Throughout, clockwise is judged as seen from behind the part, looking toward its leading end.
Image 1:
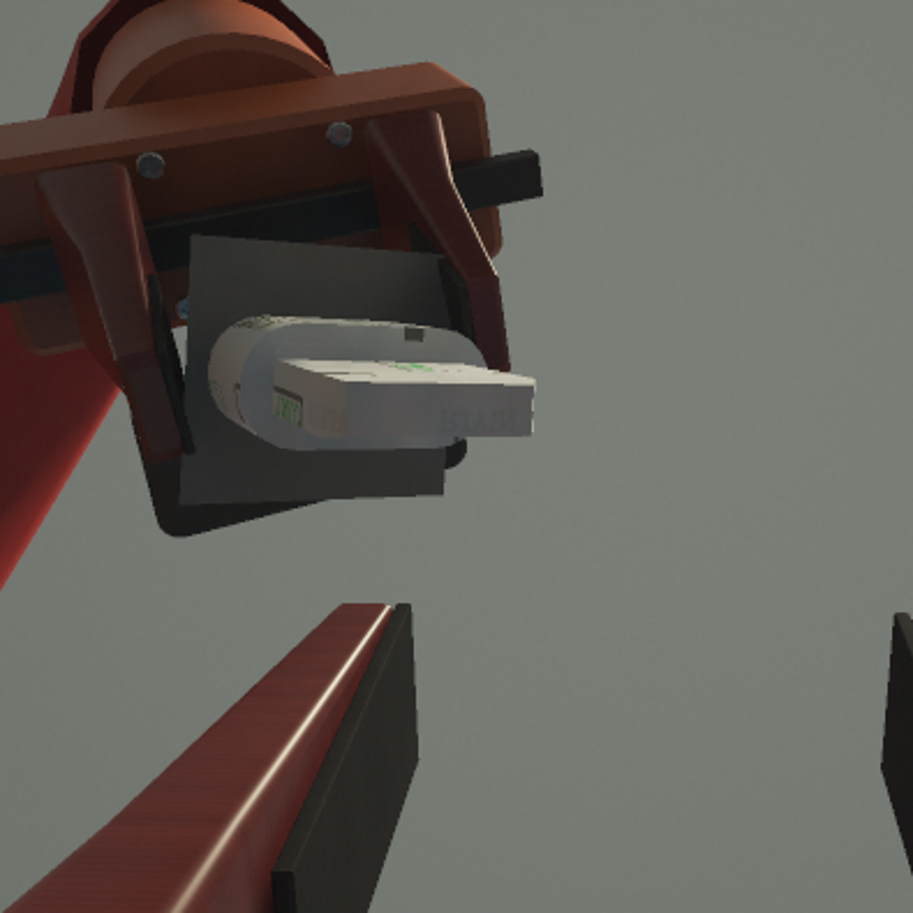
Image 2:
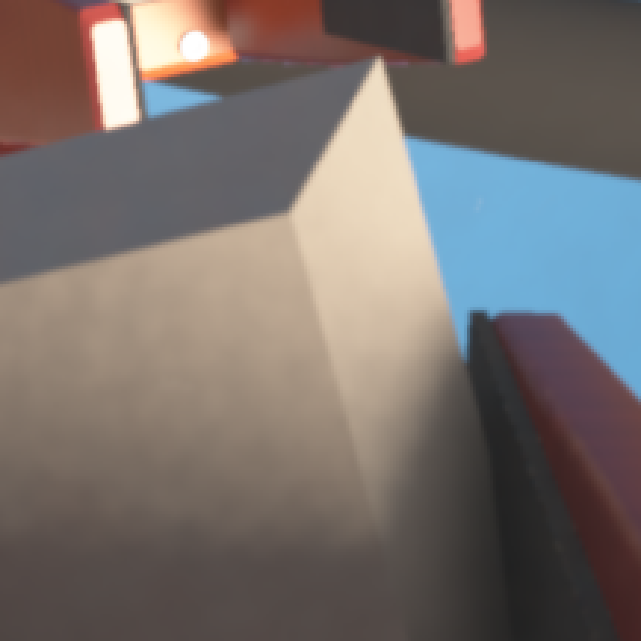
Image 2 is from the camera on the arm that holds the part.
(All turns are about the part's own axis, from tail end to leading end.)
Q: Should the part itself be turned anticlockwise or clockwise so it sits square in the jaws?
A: Clockwise

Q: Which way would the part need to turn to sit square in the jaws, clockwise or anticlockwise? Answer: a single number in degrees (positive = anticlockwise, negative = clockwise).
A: -16
